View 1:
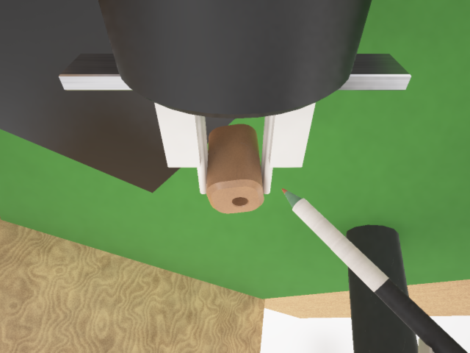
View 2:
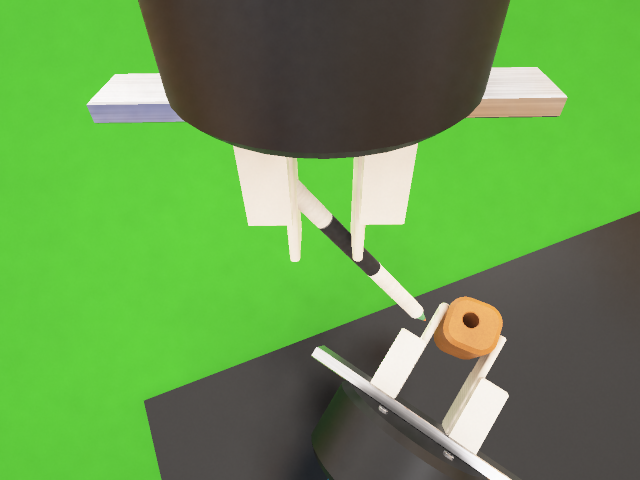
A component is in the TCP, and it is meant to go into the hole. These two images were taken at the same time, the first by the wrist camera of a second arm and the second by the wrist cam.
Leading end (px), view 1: [282, 188]
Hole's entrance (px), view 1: [240, 202]
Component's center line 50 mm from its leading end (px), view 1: [377, 281]
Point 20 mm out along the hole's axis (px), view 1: [241, 241]
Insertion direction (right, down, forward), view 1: [-0.02, -0.79, 0.62]
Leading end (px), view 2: [425, 320]
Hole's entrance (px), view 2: [471, 319]
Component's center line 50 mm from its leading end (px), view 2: [374, 270]
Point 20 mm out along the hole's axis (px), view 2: [480, 313]
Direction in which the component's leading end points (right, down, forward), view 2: [0.59, 0.54, 0.60]
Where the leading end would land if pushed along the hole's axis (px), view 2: [425, 320]
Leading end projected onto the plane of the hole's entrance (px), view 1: [281, 186]
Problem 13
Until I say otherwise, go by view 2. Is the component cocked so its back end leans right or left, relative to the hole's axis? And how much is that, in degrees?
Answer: Left, 29°
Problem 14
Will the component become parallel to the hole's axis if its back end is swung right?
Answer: Yes
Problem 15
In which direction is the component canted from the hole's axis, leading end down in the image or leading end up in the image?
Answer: Down
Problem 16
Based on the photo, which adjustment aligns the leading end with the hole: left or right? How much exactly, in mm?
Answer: Right, 22 mm
